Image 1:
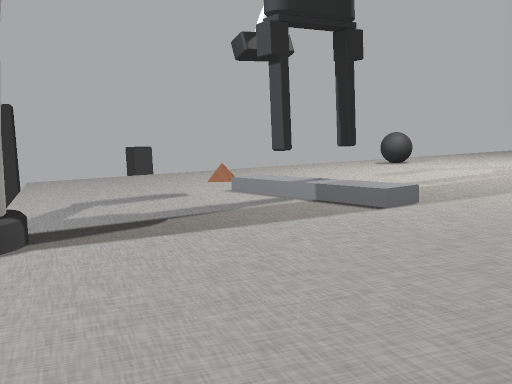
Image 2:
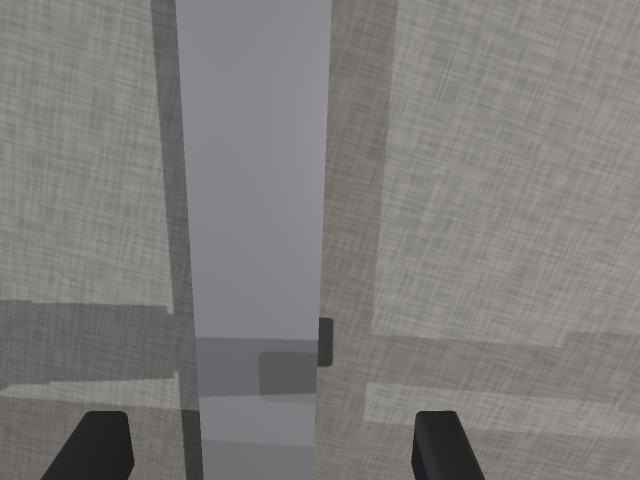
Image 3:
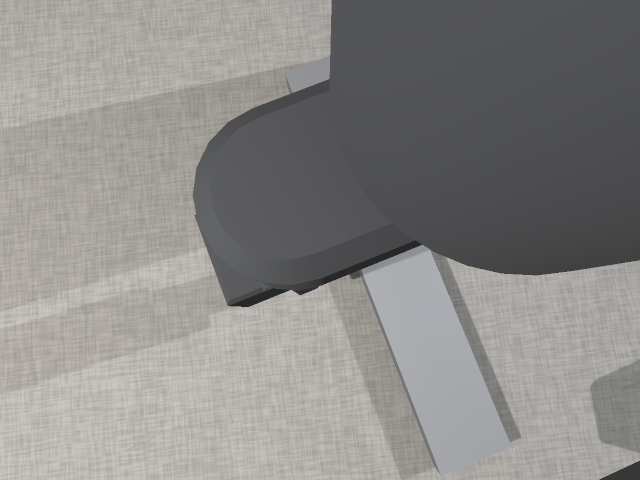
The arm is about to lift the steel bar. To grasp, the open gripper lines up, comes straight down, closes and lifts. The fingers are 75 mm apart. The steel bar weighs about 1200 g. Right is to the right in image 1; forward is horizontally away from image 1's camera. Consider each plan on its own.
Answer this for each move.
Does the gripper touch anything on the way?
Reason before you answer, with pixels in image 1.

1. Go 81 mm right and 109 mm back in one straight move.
Path of the gripper's tip: (315, 148) to (430, 147)
Height above the table: 47 mm to 47 mm
Nothing is in the way.
Answer: No

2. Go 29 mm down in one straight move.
Path of the gripper's tip: (315, 148) to (316, 177)
Height above the table: 47 mm to 18 mm
Nothing is in the way.
Answer: No
